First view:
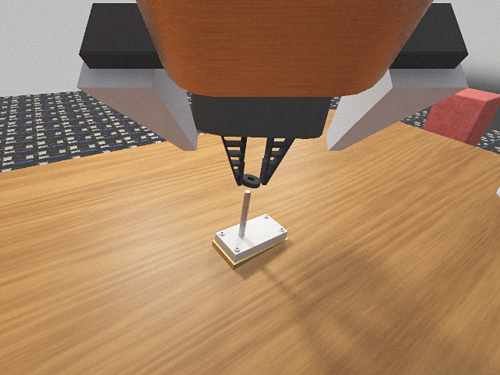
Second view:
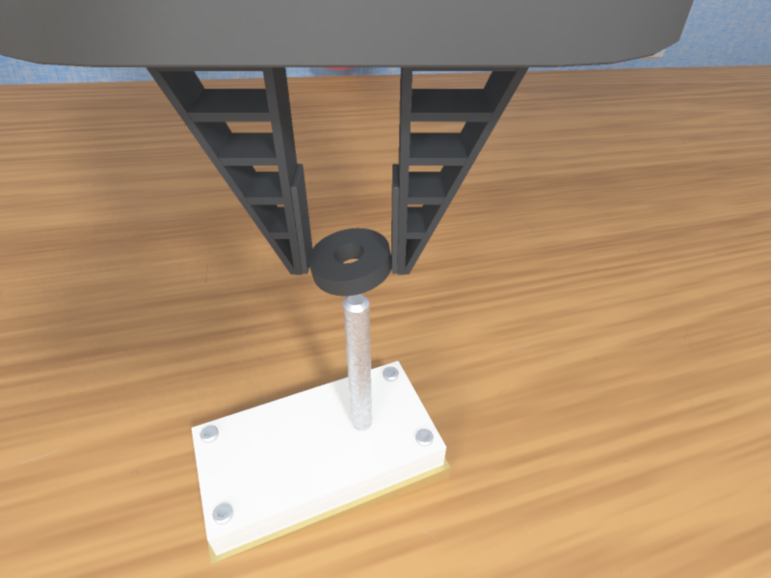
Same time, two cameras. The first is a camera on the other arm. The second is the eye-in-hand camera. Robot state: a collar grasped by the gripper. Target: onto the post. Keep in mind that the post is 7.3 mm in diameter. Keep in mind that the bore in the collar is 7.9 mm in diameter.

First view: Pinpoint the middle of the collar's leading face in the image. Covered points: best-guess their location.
(249, 183)
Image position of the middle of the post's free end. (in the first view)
(247, 191)
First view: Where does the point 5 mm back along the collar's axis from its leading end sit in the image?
(251, 179)
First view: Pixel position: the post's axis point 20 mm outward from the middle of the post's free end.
(250, 174)
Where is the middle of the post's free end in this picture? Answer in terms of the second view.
(355, 299)
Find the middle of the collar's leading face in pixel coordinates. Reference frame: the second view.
(352, 268)
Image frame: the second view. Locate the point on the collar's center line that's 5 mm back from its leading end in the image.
(349, 253)
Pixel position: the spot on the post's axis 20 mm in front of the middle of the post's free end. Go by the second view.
(353, 240)
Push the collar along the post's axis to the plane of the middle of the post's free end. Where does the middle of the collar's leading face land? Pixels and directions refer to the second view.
(354, 297)
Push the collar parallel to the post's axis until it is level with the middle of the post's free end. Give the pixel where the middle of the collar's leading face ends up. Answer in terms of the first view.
(248, 191)
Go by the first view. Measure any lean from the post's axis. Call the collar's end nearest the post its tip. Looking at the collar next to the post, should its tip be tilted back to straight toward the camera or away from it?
Its tip should be tilted back away from the camera.
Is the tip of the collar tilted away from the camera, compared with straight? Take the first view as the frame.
No
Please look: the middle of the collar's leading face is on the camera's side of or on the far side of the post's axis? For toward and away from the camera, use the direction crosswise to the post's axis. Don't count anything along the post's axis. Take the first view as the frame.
Camera's side
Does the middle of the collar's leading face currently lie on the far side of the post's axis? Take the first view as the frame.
No
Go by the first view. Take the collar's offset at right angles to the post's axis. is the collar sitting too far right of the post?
yes
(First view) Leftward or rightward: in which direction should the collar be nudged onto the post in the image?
Leftward
